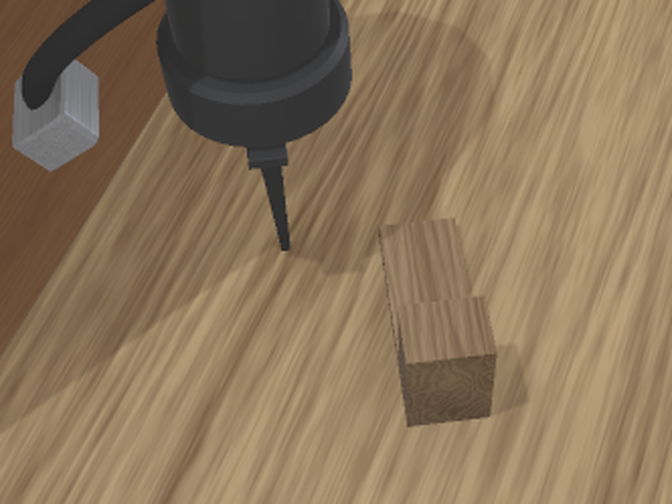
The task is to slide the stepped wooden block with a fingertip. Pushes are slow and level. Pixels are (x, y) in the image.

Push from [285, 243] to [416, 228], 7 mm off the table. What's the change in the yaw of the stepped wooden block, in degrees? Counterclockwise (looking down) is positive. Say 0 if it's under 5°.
-14

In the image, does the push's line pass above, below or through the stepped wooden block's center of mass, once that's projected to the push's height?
Above it

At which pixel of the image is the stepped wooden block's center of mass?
[439, 339]
